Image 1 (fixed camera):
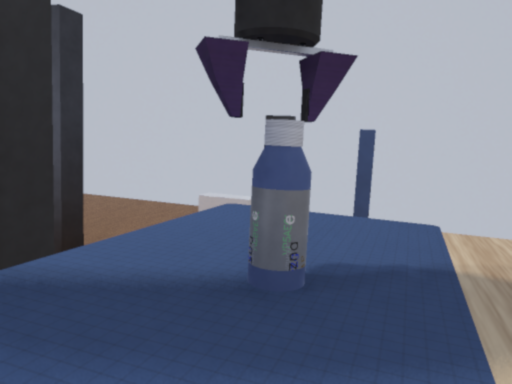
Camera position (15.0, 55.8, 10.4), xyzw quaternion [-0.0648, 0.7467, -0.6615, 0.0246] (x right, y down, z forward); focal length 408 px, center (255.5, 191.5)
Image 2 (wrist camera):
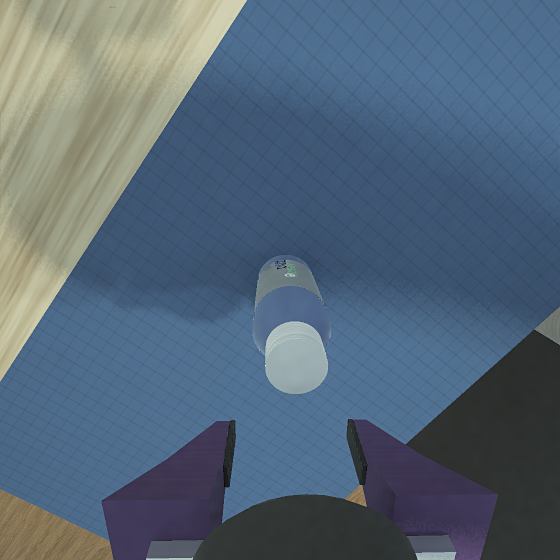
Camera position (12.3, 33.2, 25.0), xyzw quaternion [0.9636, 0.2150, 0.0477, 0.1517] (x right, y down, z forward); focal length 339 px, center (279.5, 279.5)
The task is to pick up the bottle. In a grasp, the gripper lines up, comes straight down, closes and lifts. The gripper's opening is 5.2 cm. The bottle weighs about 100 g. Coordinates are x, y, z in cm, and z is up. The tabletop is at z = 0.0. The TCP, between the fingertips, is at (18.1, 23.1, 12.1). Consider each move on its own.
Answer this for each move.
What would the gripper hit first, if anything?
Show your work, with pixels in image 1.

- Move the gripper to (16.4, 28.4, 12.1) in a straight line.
Path of the gripper's tip: (272, 119) to (290, 116)
Height above the table: 12.1 cm to 12.1 cm
Nothing is in the way.
Answer: Nothing

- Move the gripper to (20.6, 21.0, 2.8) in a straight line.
Path of the gripper's tip: (272, 119) to (240, 227)
Height above the table: 12.1 cm to 2.8 cm
Nothing is in the way.
Answer: Nothing
